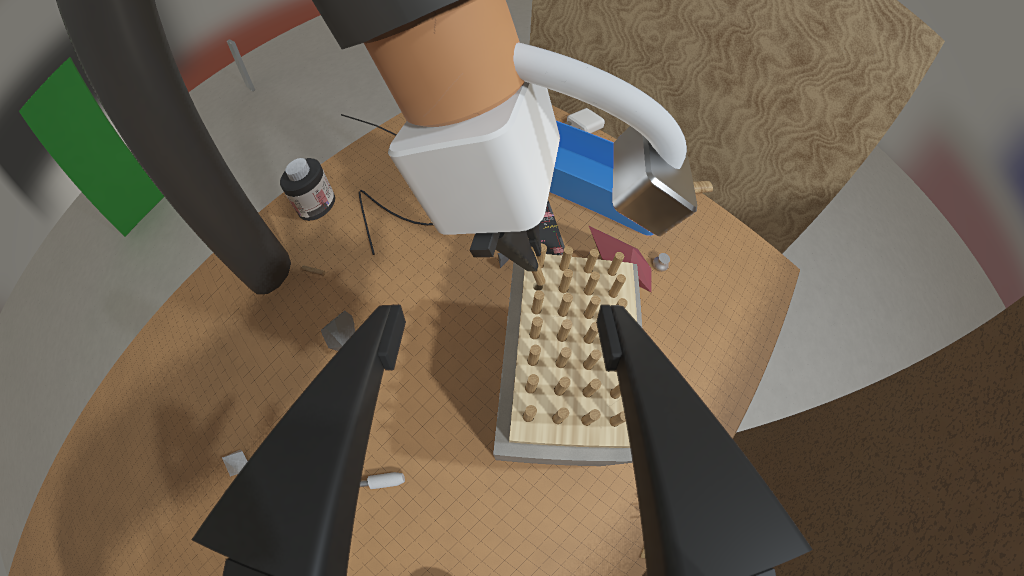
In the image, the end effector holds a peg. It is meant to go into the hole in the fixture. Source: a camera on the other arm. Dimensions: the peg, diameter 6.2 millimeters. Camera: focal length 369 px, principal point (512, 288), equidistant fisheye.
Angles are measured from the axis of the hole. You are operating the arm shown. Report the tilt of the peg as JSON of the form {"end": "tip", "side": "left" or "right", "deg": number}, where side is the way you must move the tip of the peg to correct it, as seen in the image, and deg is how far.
{"end": "tip", "side": "left", "deg": 19}
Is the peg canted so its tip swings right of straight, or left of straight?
Right
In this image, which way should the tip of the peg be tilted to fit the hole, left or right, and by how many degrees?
Left, 19 degrees
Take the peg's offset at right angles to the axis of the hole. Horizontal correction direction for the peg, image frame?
left
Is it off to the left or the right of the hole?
right
